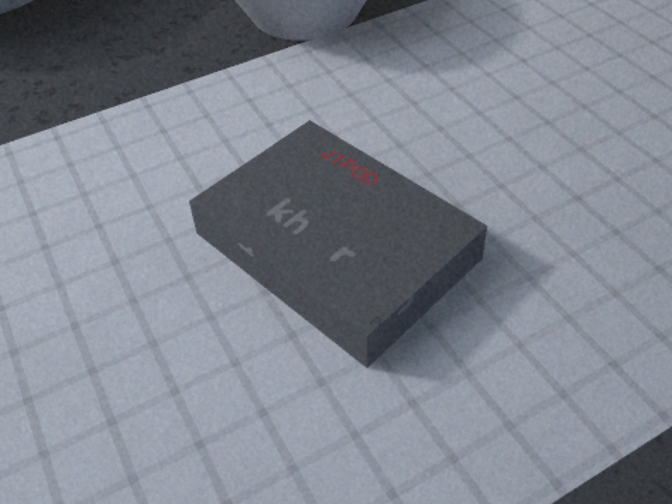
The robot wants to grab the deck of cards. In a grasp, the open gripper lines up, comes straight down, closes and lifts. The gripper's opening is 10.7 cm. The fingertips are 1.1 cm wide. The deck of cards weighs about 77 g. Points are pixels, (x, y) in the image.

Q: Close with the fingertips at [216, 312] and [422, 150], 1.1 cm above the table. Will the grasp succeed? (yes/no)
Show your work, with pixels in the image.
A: Way in: clear.
The fingers overlap it by 0.6 cm from their tips.
Width at the pads: 6.1 cm
Once gripped, the pads press on it head-on.
Weight: about 77 g
Center of mass: [335, 229], 0.2 cm horizontally from the middle of where it's gripped
The pads can hold that.
Answer: yes
